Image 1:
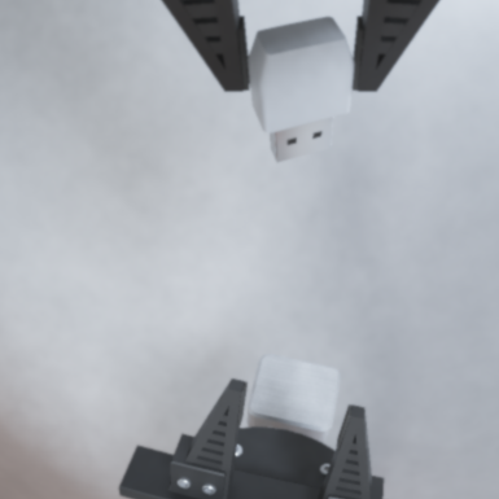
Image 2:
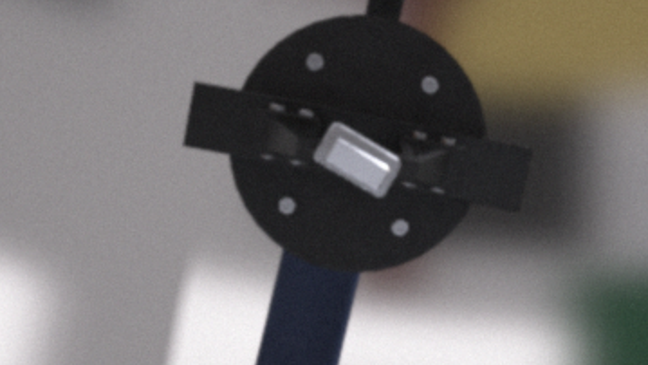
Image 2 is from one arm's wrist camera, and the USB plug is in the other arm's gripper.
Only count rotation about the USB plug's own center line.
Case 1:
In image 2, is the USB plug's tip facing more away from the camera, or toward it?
Toward

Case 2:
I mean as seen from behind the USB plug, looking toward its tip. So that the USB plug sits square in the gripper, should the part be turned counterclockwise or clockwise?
Clockwise
